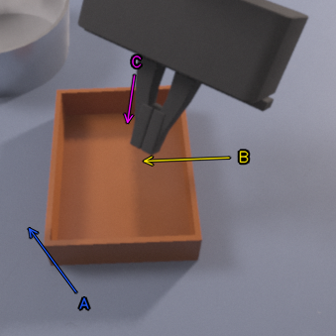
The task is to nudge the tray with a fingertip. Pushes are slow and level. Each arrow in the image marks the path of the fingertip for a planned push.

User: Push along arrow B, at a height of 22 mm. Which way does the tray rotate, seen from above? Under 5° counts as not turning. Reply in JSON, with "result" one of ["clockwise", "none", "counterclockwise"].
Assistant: {"result": "none"}
